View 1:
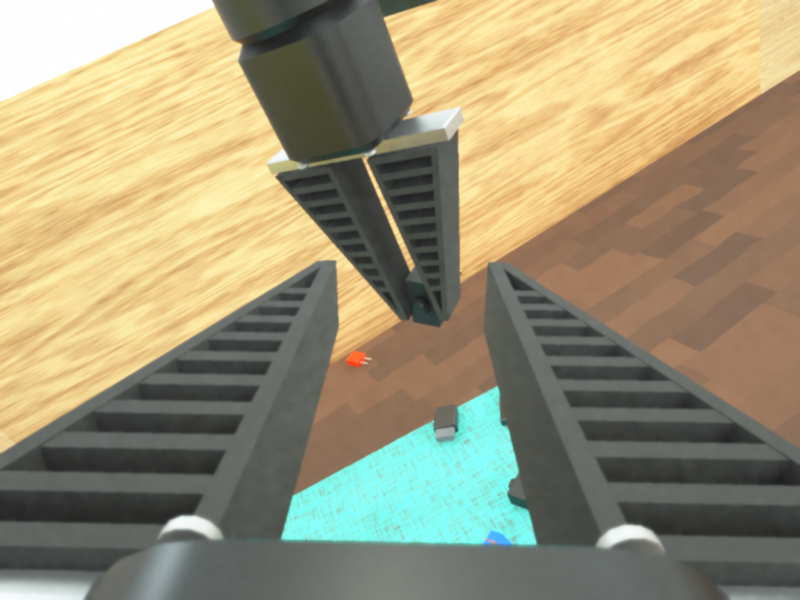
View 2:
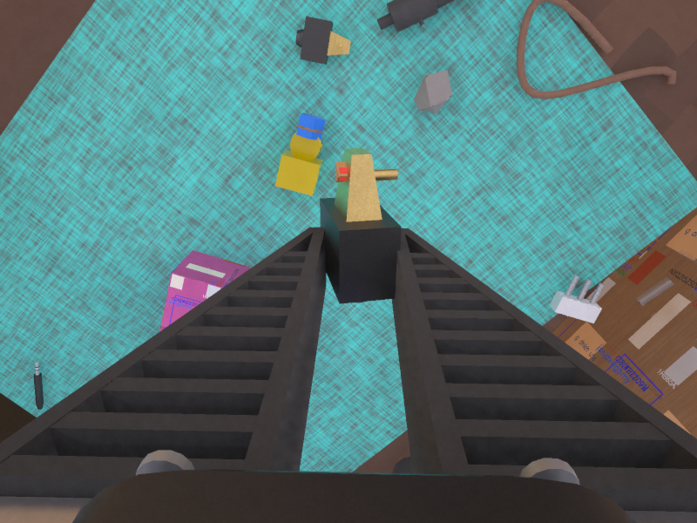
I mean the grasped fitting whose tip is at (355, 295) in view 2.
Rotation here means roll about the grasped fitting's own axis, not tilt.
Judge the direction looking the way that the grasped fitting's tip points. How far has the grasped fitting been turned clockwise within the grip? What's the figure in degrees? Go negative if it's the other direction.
-13
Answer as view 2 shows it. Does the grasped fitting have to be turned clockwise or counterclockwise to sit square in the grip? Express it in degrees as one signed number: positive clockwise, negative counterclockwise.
13
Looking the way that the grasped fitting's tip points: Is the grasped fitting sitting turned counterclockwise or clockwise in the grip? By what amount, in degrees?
counterclockwise, 13°
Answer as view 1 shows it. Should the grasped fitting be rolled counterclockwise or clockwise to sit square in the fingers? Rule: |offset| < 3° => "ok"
counterclockwise
